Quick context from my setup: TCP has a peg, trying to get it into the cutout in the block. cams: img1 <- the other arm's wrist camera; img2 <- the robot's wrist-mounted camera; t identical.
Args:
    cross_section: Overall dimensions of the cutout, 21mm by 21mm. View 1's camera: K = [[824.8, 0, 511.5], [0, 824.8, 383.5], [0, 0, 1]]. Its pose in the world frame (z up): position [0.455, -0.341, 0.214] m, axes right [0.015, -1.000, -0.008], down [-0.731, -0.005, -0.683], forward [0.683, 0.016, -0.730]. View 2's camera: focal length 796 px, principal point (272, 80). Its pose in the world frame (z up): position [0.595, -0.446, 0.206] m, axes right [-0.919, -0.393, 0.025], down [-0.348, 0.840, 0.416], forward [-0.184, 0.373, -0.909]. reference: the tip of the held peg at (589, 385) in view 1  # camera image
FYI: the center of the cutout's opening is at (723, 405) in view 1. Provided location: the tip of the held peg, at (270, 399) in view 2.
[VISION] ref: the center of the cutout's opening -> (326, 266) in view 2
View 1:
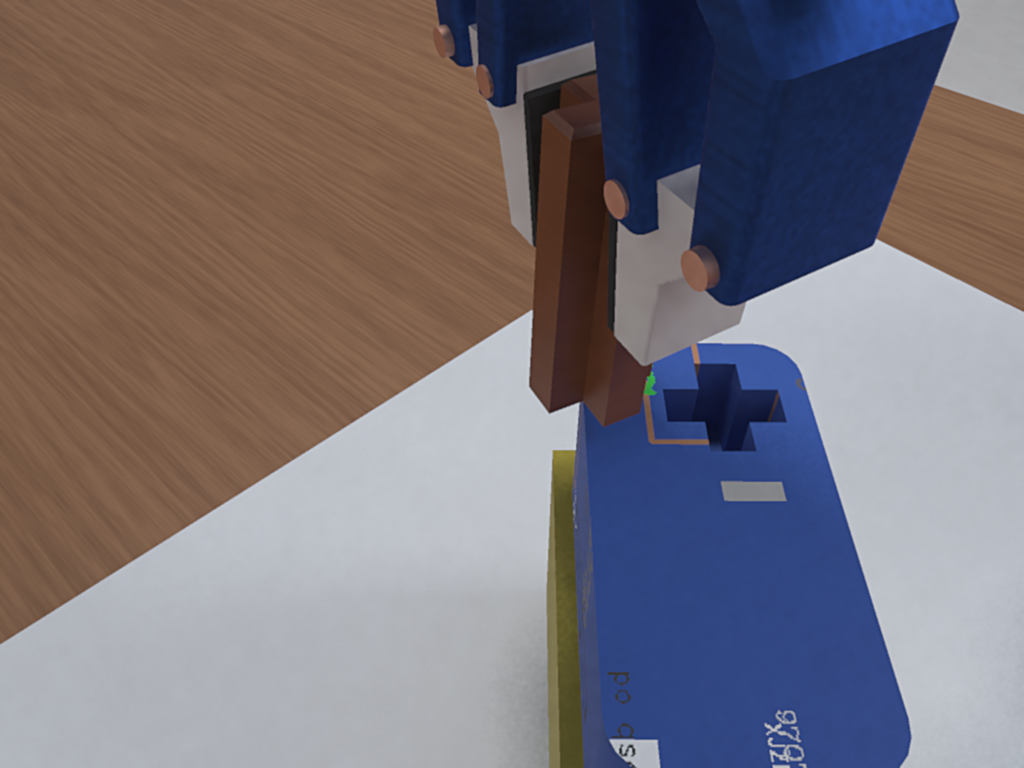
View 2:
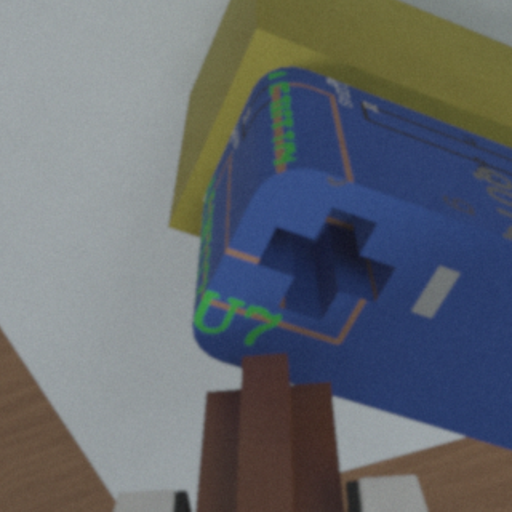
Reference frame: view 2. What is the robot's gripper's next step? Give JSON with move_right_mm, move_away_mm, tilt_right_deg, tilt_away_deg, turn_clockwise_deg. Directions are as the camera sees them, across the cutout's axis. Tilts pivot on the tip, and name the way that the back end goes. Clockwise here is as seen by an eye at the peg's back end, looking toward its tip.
{"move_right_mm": 10.8, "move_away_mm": -21.8, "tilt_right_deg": 1, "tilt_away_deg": 2, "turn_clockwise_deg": 28}
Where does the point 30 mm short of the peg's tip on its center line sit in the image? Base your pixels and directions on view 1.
(607, 242)
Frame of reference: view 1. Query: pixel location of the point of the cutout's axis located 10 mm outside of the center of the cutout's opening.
(734, 366)
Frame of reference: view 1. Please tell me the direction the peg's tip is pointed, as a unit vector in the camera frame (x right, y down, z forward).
[-0.02, 0.70, 0.71]
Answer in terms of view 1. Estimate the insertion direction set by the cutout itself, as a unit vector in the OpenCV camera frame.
[0.01, 0.68, 0.73]
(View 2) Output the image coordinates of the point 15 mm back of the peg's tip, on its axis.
(271, 475)
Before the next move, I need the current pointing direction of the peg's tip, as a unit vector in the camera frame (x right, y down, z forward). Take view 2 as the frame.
[-0.01, -0.38, 0.93]
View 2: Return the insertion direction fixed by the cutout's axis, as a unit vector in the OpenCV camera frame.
[-0.02, -0.42, 0.91]
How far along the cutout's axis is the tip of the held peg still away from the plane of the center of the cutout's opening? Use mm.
5.6 mm
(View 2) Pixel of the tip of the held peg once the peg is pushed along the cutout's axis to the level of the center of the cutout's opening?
(269, 373)
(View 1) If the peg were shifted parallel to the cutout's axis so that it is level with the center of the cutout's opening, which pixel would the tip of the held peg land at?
(587, 406)
